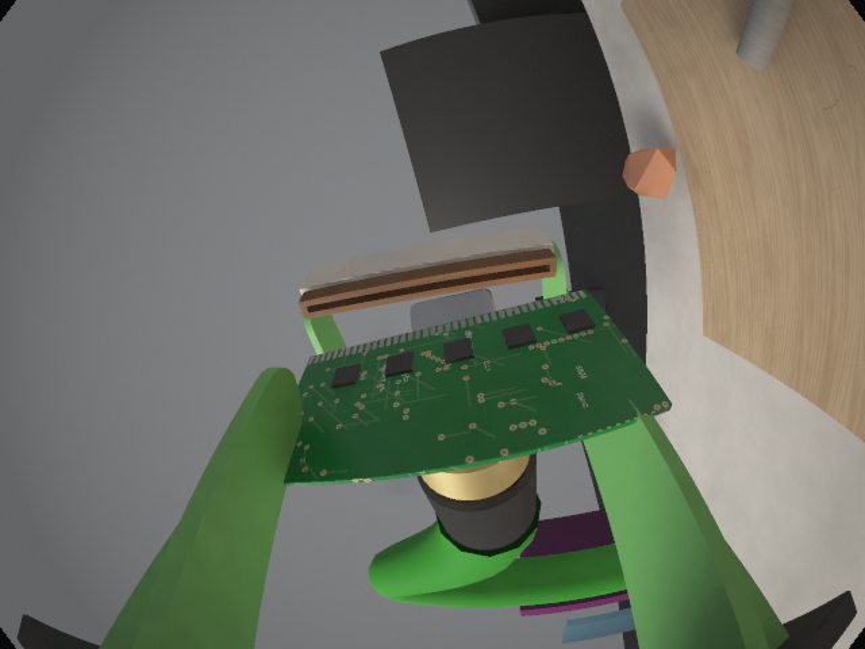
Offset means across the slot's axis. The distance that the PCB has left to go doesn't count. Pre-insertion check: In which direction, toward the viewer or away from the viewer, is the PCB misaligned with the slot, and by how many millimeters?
Away from the viewer, 1.0 mm
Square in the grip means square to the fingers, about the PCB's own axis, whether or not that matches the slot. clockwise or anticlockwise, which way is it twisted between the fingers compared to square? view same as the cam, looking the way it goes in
anticlockwise
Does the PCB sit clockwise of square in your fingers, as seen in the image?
No
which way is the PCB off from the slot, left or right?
right
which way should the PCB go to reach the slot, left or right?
left
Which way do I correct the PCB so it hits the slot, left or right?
left
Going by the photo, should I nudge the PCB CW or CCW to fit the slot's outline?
Nudge it 6° CW.
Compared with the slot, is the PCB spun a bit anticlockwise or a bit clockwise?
anticlockwise
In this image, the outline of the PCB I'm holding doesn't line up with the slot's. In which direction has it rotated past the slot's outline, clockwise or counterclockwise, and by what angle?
Counterclockwise, 6°.
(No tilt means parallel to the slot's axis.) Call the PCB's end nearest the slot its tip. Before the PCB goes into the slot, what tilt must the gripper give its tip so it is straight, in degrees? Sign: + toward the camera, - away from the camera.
+3°
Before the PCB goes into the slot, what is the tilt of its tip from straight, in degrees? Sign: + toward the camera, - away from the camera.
-3°
